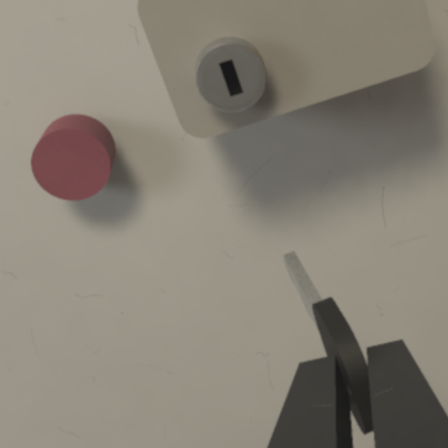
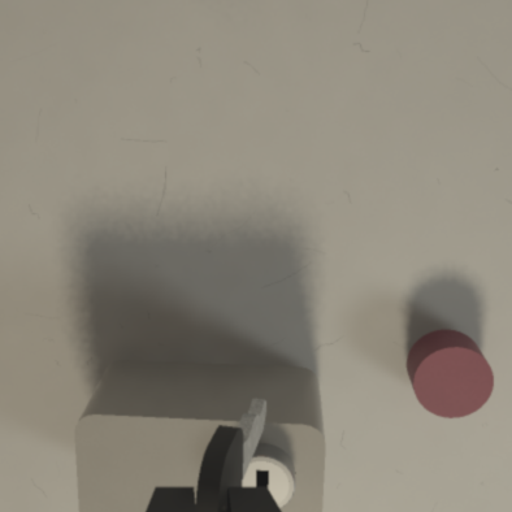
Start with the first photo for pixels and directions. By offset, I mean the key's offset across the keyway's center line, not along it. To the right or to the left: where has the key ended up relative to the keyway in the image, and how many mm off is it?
To the right, 4.9 mm
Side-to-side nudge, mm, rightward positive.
-4.9 mm
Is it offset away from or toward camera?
Away
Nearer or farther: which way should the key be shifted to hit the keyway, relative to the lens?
Nearer
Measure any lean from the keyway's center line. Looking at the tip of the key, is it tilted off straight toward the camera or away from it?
Toward
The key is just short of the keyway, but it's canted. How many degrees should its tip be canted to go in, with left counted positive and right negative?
-8.4°
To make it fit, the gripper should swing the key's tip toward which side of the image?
Right
